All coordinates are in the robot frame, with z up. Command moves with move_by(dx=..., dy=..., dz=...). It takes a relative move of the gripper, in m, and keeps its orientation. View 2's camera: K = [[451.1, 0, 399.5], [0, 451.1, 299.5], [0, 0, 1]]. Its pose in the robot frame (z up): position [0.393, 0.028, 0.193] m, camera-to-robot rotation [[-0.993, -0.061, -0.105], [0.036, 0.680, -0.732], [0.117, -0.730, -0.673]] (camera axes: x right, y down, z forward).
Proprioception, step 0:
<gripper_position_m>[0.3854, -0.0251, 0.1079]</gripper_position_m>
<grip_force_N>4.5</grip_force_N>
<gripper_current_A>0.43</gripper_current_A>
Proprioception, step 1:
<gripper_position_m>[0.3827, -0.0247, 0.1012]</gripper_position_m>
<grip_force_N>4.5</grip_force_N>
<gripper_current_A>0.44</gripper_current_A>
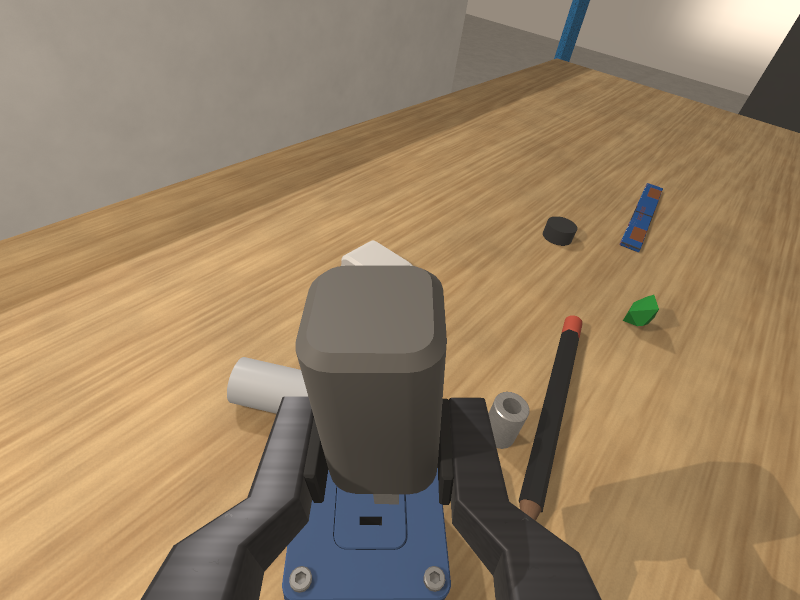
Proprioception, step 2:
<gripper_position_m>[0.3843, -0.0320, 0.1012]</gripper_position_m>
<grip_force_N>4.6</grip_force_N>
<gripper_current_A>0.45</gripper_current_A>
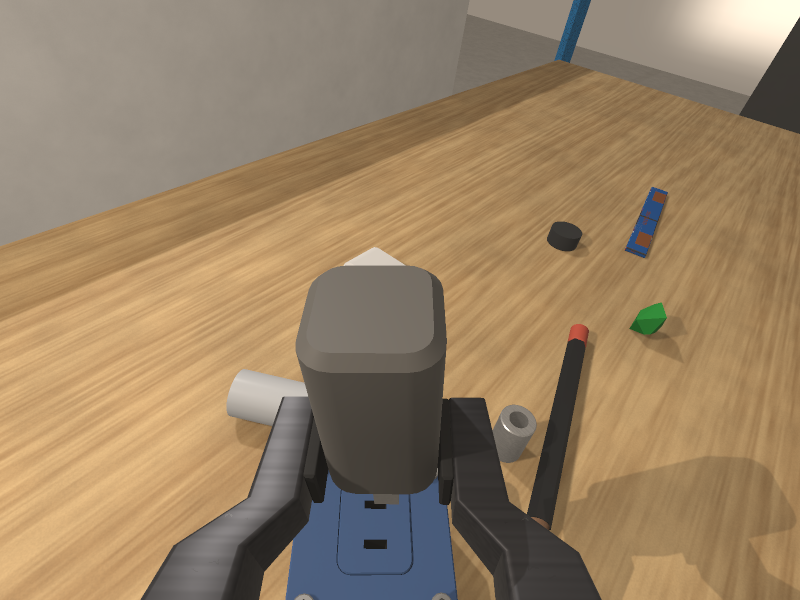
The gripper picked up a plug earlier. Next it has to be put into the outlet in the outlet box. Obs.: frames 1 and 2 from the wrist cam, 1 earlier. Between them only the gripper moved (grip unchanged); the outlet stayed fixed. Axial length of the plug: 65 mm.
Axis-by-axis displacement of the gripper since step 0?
[-0.0011, -0.0069, -0.0067]
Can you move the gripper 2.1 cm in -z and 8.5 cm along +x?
move_by(dx=0.0850, dy=0.0000, dz=-0.0210)
